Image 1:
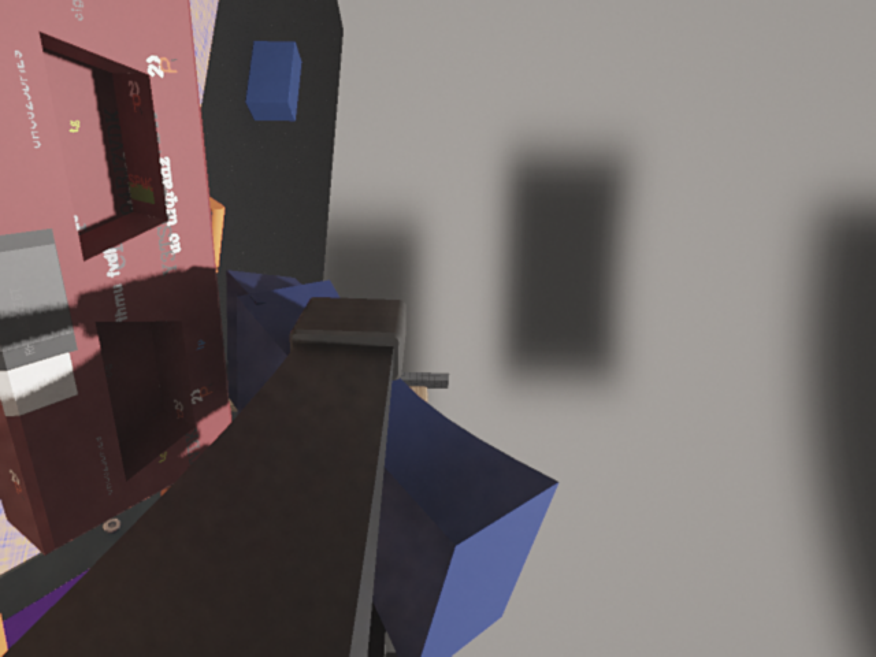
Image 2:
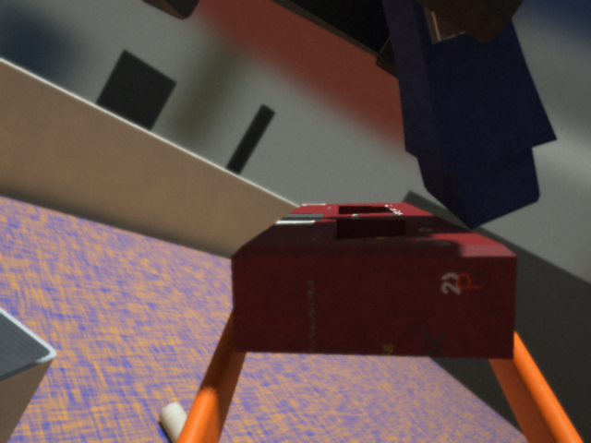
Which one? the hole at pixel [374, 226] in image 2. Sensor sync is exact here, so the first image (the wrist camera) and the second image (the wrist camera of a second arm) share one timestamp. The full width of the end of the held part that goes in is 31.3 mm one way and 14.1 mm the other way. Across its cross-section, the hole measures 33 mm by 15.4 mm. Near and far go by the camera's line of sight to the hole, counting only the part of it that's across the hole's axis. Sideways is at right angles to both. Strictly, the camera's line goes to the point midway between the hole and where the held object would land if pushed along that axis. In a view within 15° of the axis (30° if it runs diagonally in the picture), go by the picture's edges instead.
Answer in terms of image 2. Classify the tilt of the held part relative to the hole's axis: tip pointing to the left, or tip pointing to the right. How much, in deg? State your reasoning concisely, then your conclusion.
Tip at (477,198)
30 mm back along its center line: (445,50)
If it were straight, that would be at (481,48)
The difference has a component of 38.7 px to the left
At about 5.58 px/mm, that's 38.7 / 5.58 = 6.9 mm
Its rear end leans asin(6.9 / 30) = 13° that way, so its tip points to the right
Answer: 13° right
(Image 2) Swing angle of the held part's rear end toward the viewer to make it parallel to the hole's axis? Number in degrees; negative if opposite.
-15
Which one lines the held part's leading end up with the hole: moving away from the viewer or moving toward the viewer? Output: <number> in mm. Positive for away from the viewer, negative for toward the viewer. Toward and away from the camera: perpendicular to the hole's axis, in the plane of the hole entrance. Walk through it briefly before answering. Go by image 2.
Image 2: tip at (477,198), hole at (374,226)
Image 1: tip at (258,328), hole at (152,390)
Let g be the gap along the axis, d the offset away from image 2's camera, and s the offset to the right in image 2
s ≈ 20.0 mm
In image 2 it looks 5.9 mm out along the axis: 0.99 g + 0.12 d - 0.01 s = 5.9
In image 1 it looks -21.0 mm across the axis (down is positive): -0.8 d - 0.59 s = -21.0
Solving: g = 4.8 mm, d = 11.5 mm
Answer: -11.5
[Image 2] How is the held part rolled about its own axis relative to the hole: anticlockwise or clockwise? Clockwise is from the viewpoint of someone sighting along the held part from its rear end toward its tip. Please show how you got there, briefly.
Across its tip, its midline runs from (445,207) to (510,188)
Matched to the hole, that would run from (445,207) to (511,188)
So it's rolled about 2° anticlockwise
Answer: Anticlockwise
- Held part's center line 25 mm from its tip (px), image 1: (316,395)
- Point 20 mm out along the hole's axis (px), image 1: (220,426)
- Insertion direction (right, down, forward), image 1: [-0.84, -0.25, 0.48]
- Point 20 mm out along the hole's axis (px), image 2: (373,123)
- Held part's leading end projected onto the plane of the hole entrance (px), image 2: (477,221)
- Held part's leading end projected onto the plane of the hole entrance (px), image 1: (243,322)
